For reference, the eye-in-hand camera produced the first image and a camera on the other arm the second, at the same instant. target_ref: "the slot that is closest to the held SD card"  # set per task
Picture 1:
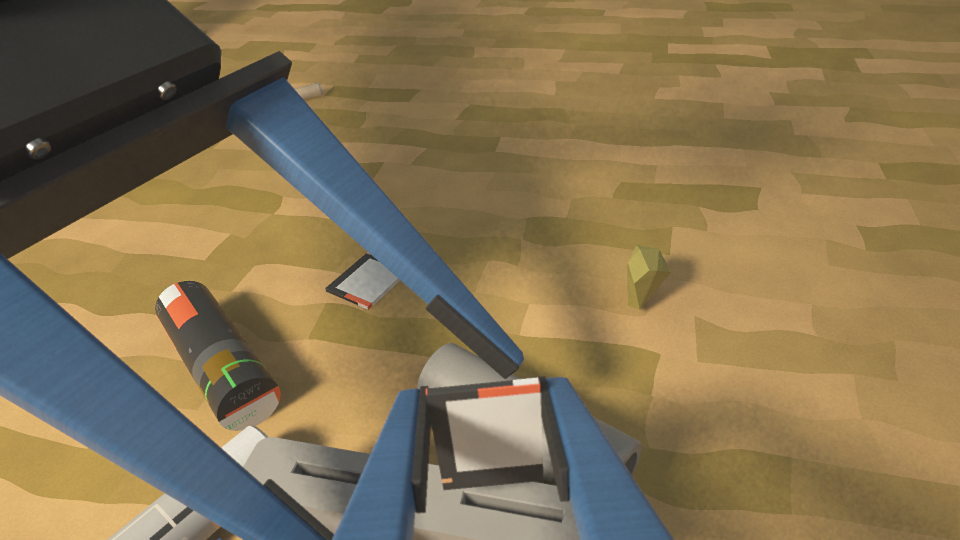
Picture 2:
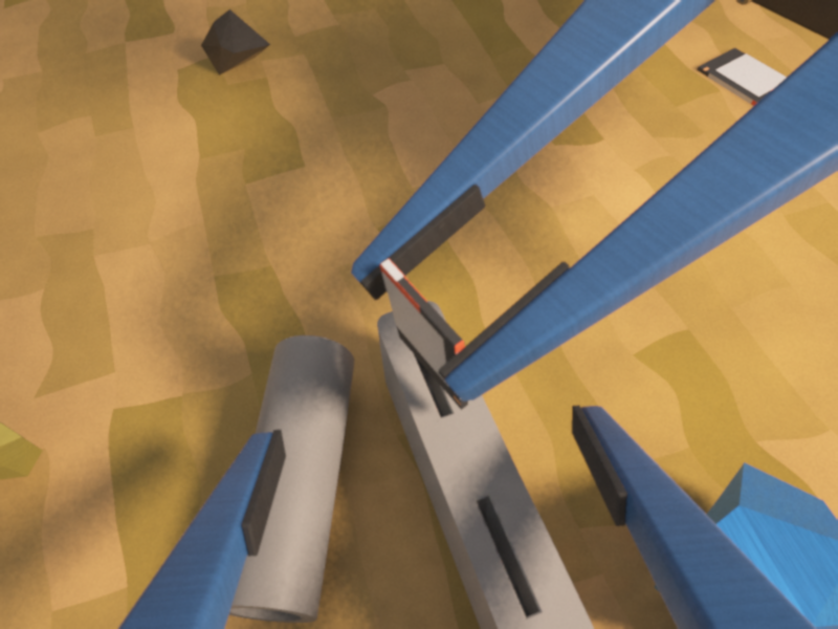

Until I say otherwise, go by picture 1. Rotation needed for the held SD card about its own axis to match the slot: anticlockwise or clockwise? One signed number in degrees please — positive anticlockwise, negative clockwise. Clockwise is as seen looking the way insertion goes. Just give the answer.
-16
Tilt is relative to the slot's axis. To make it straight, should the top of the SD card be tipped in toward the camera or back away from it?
It should be tipped 6 degrees in toward the camera.
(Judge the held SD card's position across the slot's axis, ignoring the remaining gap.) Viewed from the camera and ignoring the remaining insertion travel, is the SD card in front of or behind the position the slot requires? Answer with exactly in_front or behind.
behind
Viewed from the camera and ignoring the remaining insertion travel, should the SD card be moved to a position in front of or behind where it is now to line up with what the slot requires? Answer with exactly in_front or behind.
in_front
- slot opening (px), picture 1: (512, 506)
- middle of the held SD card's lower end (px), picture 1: (493, 482)
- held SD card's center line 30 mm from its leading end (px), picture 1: (483, 392)
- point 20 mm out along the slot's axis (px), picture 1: (510, 459)
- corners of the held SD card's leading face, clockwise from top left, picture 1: (443, 483), (542, 474), (543, 481), (443, 490)
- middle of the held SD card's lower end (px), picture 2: (432, 370)
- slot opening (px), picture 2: (427, 372)
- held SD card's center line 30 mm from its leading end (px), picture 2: (421, 305)
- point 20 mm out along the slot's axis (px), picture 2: (426, 329)
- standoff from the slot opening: 8.7 mm
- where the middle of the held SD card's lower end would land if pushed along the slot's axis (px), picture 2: (432, 387)
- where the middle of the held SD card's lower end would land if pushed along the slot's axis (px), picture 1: (494, 501)
